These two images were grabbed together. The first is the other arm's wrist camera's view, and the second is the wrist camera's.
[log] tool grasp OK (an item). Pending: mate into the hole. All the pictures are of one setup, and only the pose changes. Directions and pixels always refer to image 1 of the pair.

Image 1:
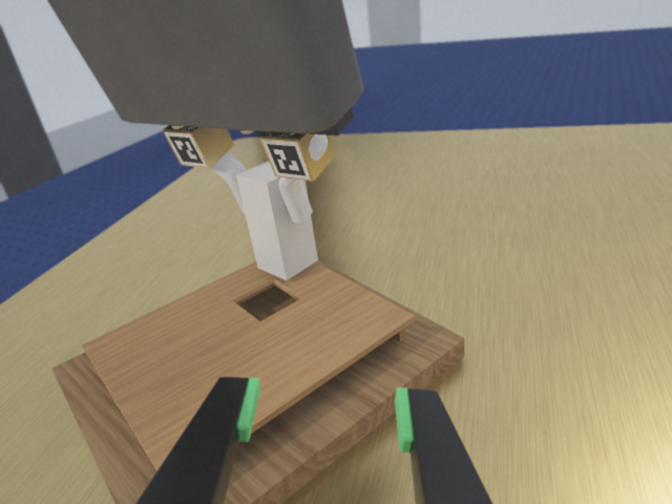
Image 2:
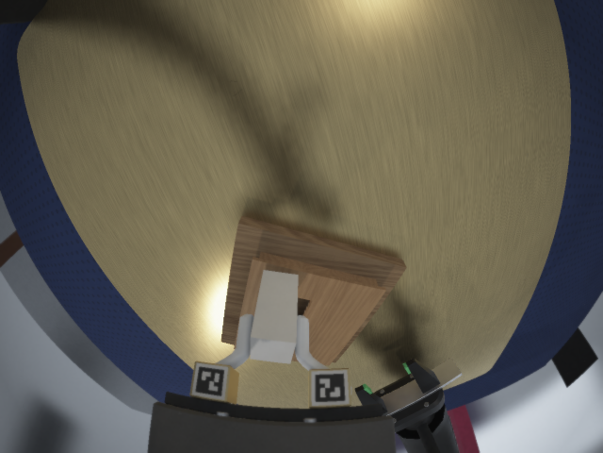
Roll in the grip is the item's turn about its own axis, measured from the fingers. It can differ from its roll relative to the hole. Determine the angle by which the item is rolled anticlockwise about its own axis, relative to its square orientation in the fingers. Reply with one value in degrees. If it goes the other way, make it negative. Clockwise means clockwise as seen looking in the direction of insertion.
-9.9
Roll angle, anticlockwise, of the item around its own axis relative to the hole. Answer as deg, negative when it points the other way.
7.6
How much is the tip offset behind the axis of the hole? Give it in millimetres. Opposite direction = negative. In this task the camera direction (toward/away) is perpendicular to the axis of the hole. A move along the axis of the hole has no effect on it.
21
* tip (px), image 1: [287, 264]
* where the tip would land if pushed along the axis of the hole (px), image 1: [288, 268]
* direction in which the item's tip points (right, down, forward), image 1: [0.13, 0.86, 0.50]

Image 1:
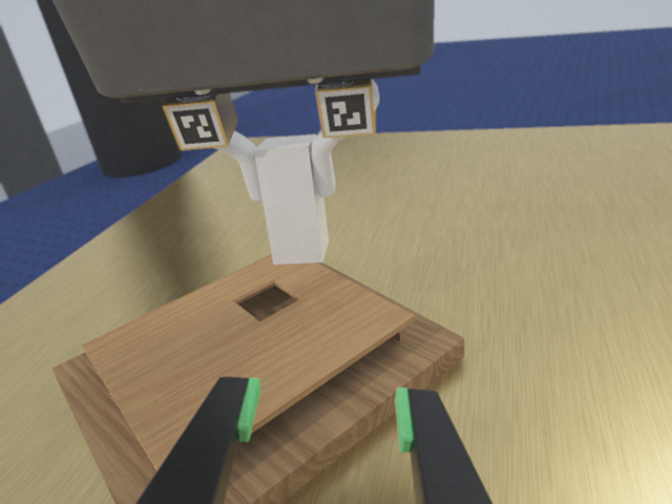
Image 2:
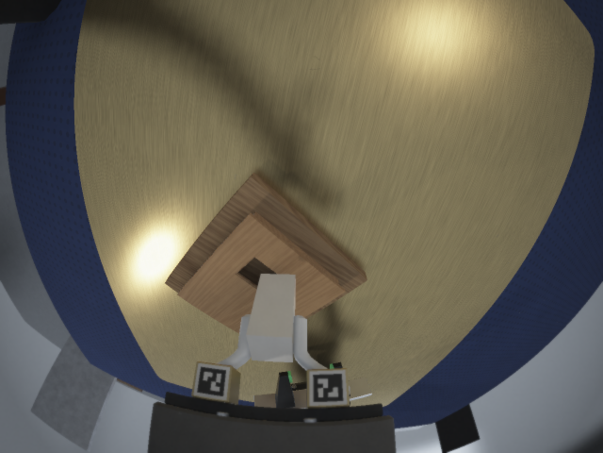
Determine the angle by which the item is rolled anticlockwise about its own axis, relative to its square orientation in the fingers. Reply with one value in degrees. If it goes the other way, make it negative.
-0.9
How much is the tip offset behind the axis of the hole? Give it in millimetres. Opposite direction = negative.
1
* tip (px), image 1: [302, 252]
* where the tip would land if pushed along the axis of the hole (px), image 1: [308, 288]
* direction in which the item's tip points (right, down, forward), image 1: [0.10, 0.90, 0.42]

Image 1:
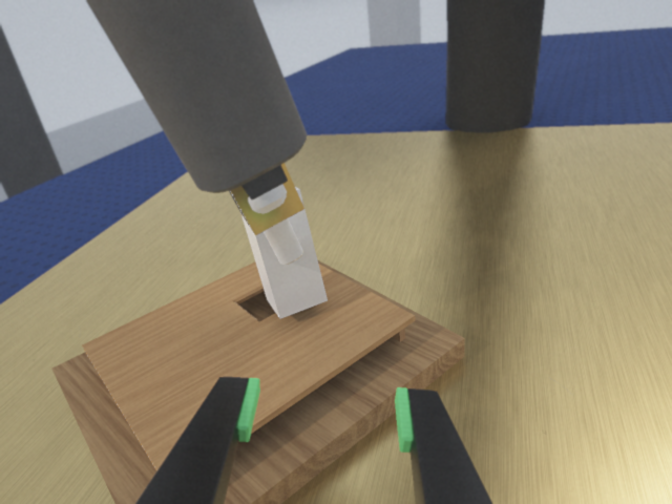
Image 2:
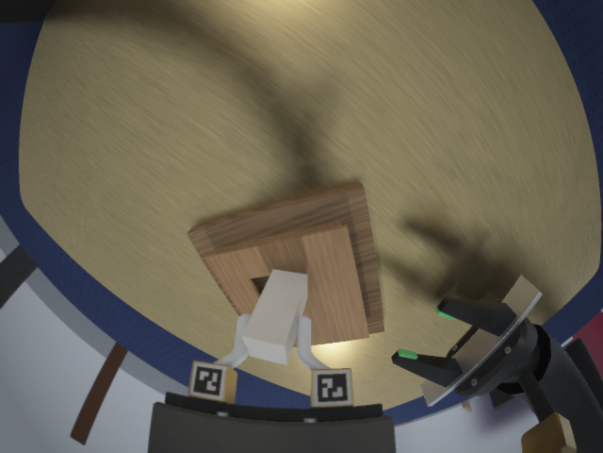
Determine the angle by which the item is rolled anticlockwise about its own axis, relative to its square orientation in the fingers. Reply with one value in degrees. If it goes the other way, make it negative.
0.3
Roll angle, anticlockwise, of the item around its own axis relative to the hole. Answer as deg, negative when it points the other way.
-16.5
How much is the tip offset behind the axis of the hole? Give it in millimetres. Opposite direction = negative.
-11
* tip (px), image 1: [296, 300]
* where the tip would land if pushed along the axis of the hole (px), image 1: [298, 308]
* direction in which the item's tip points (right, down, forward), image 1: [0.21, 0.90, 0.38]

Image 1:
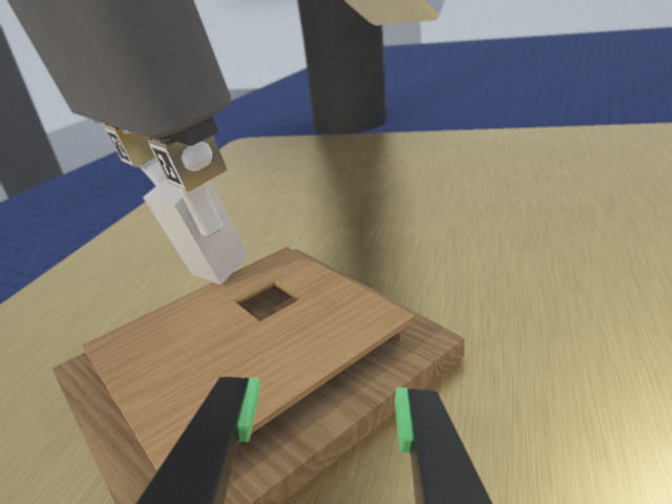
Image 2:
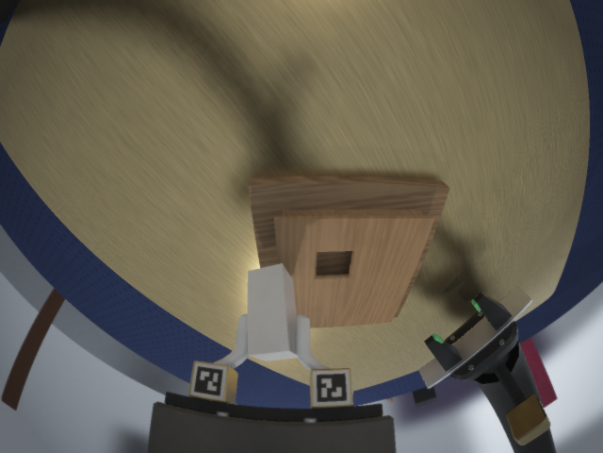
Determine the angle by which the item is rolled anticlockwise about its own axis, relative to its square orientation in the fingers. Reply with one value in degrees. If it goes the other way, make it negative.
14.0
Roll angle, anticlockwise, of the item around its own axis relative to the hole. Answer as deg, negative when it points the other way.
15.1
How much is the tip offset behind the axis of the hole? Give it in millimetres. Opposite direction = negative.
31
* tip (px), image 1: [220, 264]
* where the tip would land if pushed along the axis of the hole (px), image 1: [222, 272]
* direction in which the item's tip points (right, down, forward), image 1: [0.25, 0.71, 0.65]
